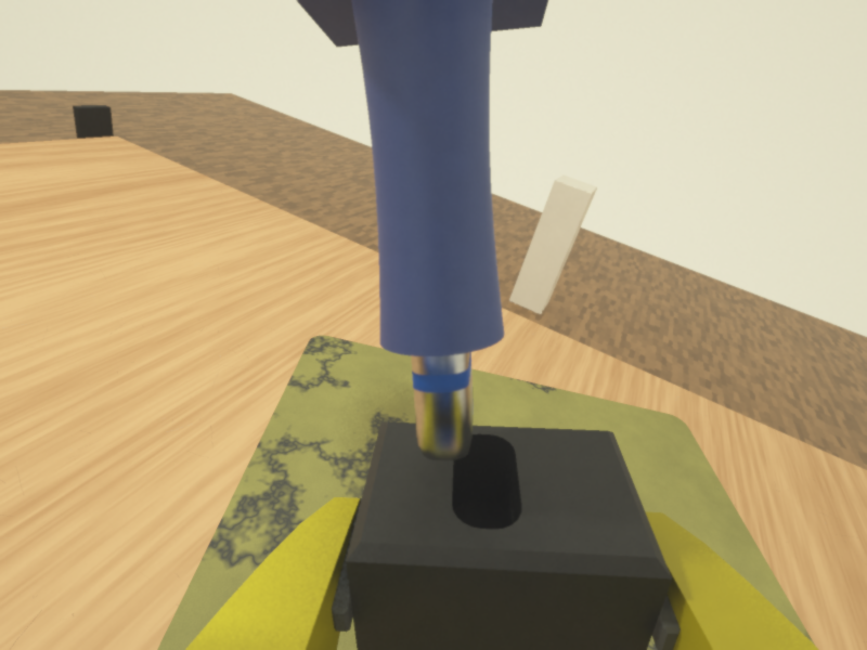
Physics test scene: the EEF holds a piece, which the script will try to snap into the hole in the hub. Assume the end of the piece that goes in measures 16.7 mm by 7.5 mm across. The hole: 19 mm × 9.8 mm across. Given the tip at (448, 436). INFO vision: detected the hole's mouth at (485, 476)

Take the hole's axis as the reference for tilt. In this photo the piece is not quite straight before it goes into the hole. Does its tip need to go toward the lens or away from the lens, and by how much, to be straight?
Away from the lens, 15.2°

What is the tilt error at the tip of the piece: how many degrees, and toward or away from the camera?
15.2° toward the camera

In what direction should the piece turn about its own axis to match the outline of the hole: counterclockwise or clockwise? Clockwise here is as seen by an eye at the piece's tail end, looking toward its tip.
counterclockwise

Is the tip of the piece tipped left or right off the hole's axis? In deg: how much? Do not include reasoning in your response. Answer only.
right, 4.9°

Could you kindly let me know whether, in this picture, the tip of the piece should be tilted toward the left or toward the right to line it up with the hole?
The tip should be tilted toward the left.

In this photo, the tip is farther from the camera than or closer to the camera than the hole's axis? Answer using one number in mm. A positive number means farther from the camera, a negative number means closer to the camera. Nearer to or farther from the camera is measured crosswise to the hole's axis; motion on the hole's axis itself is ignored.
1.5

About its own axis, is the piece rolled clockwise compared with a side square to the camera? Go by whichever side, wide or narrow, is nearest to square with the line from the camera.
yes

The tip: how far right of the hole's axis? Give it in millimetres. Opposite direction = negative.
-5.8

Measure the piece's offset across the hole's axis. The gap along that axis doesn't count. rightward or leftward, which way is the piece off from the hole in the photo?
leftward

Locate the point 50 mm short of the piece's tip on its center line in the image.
(426, 69)

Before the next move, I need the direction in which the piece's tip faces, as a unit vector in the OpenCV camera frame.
[0.06, 0.98, 0.21]

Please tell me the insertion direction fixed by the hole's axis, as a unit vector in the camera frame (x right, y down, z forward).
[-0.01, 0.89, 0.46]

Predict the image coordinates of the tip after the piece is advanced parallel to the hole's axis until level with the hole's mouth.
(447, 466)

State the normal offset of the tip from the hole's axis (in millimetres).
6.0 mm
